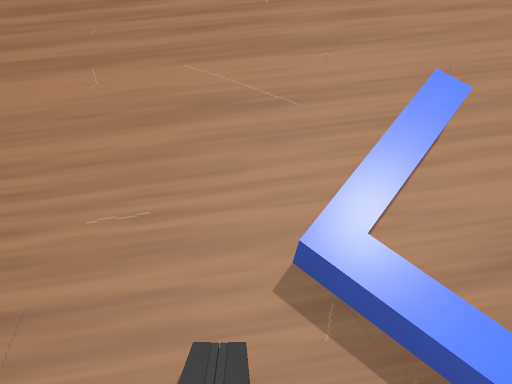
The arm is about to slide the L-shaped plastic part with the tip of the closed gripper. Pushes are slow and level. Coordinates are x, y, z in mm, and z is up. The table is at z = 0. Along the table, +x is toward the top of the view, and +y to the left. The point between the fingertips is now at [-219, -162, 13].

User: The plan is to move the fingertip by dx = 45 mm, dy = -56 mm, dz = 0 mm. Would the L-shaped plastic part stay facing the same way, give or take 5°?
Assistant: Yes.

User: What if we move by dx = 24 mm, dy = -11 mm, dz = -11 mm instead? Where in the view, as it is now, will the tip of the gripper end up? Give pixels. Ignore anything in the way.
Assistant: [252, 302]

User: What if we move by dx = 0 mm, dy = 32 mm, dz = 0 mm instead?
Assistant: [121, 368]
